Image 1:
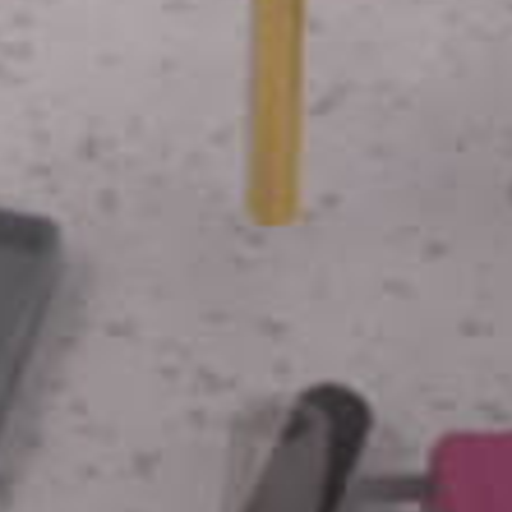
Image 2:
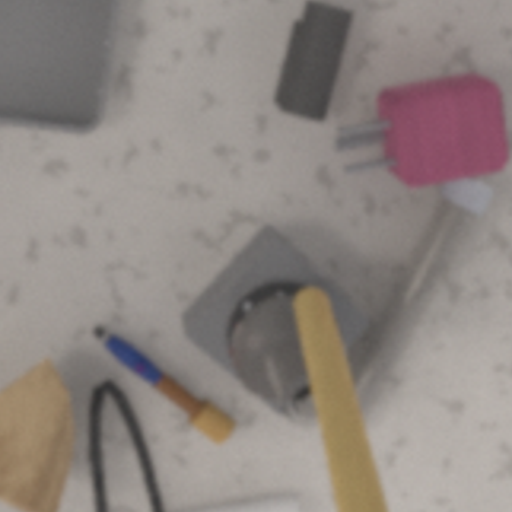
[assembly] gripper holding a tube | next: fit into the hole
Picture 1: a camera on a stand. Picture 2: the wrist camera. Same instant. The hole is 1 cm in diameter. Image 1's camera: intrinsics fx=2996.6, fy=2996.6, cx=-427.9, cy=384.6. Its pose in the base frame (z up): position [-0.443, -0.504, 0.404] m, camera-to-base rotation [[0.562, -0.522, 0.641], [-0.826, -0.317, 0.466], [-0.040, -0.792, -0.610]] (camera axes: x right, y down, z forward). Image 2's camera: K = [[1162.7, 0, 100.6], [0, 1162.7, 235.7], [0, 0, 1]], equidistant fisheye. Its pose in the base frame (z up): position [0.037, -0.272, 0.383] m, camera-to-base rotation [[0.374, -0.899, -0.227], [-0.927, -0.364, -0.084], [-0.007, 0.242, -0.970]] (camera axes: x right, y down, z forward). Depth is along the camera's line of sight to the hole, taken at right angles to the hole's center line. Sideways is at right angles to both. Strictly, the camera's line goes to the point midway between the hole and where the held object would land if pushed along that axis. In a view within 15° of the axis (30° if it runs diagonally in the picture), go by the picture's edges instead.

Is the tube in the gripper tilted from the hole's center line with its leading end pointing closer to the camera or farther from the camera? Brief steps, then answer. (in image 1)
If it were straight, the tube would be seen about 56° from end-on
It's seen about 54° from end-on
Its back end leans 56 - 54 = 2° closer to the camera, so its leading end points farther from the camera
Answer: Farther
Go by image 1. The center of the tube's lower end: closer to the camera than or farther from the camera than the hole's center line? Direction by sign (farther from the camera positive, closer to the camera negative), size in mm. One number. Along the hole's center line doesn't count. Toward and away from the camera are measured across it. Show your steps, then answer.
Image 1: leading end at (270, 213), hole at (281, 422)
Image 2: leading end at (311, 304), hole at (310, 401)
Let g be the gap along the axis, d the offset away from image 1's camera, and s the offset to the right in image 1
s ≈ -6.1 mm
In image 1 it looks 35.9 mm out along the axis: 0.79 g + 0.61 d = 35.9
In image 2 it looks -22.5 mm out along the axis: 0.41 g - 0.81 d + 0.42 s = -22.5
Solving: g = 19.0 mm, d = 34.2 mm
Answer: +34.2
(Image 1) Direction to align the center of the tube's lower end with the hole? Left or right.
Right
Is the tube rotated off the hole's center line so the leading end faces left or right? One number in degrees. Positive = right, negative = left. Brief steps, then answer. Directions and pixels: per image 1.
Leading end at (270, 213)
30 mm back along its center line: (274, 69)
If it were straight, that would be at (289, 65)
The difference has a component of 13.7 px left
At about 6.1 px/mm, that's 13.7 / 6.1 = 2.2 mm
Its back end leans asin(2.2 / 30) = 4° that way, so its leading end points right
Answer: +4
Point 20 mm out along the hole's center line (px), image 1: (293, 327)
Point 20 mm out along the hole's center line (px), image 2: (322, 430)
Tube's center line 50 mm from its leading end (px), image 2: (331, 383)
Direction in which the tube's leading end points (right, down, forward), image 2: [0.08, -0.28, 0.96]
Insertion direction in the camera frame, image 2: [0.01, -0.24, 0.97]
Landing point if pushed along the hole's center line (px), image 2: (299, 283)
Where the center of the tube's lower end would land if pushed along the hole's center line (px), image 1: (260, 301)
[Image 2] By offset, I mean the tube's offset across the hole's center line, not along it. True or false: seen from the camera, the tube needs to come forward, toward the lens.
False
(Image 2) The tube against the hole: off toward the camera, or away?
toward the camera
